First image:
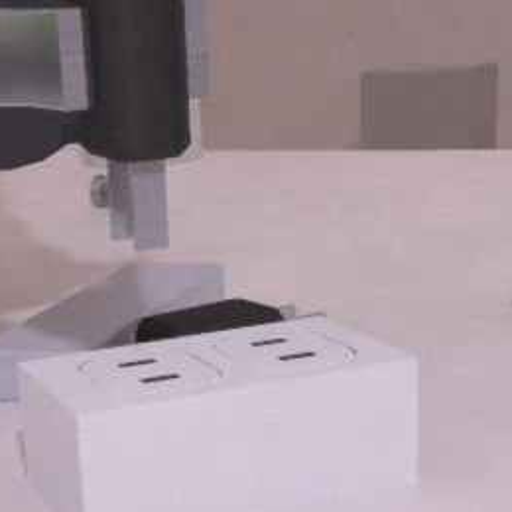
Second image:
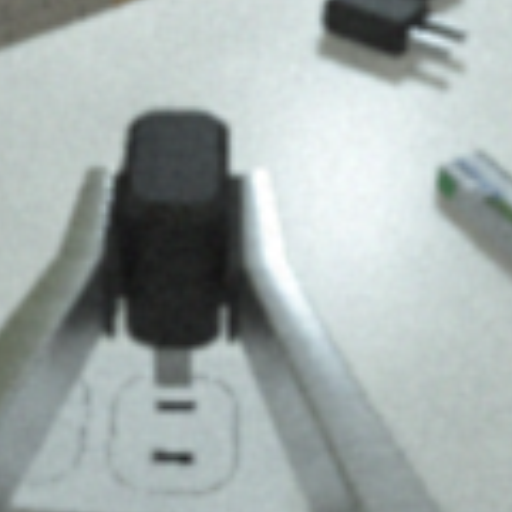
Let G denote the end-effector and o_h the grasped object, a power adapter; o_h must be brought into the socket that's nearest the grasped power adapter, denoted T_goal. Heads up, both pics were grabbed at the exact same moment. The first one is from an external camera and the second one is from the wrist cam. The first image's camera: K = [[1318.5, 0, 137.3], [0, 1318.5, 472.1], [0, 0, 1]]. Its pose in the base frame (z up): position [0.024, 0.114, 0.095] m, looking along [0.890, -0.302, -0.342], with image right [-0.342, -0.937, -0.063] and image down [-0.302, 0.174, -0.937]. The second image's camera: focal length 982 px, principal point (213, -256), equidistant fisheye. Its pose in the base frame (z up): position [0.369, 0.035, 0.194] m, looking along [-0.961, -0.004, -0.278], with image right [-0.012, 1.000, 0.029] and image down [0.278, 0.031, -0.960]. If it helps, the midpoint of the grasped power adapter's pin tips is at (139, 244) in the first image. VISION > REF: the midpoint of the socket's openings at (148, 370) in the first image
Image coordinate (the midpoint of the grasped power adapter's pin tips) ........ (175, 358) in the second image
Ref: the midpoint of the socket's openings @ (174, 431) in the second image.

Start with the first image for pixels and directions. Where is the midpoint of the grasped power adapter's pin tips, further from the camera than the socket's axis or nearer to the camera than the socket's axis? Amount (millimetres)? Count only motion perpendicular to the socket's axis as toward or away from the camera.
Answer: 0.0 mm

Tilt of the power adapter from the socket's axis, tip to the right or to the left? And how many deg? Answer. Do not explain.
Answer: 0°

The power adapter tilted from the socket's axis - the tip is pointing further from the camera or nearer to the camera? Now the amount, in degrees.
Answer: 0°

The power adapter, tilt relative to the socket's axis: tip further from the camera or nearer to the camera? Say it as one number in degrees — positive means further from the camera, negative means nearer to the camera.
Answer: 0

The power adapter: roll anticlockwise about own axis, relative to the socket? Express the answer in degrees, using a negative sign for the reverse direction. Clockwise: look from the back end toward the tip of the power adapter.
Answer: 0

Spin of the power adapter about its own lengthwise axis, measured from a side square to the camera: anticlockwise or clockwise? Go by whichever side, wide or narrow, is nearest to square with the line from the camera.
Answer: anticlockwise

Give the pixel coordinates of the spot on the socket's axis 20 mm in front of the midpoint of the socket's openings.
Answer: (141, 268)

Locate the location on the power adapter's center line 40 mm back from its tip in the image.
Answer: (126, 19)

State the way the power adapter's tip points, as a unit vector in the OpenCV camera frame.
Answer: [0.06, 0.94, 0.34]

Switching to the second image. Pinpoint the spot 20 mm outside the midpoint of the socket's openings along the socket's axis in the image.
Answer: (174, 372)

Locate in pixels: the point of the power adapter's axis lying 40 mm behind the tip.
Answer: (176, 199)

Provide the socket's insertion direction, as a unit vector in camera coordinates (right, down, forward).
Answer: [-0.03, 0.96, 0.28]

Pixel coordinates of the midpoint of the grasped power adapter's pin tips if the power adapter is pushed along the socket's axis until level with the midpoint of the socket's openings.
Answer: (174, 431)

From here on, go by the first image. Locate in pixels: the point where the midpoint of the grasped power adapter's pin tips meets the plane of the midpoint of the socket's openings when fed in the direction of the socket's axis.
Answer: (147, 370)
